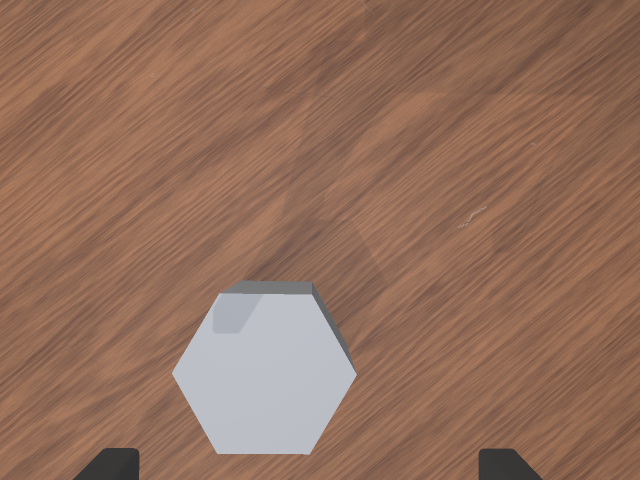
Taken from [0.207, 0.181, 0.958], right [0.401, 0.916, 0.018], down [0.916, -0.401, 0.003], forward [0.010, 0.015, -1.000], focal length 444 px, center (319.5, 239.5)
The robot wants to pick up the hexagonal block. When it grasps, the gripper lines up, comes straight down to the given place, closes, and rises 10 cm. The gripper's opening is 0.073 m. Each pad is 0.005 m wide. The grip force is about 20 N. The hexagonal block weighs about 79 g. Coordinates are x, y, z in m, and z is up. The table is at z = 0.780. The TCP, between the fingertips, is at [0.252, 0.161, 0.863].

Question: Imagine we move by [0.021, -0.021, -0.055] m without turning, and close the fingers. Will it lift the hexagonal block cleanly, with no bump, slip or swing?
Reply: No.

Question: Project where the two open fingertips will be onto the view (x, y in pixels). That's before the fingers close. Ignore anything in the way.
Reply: [170, 463] and [385, 463]

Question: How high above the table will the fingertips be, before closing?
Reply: 0.027 m
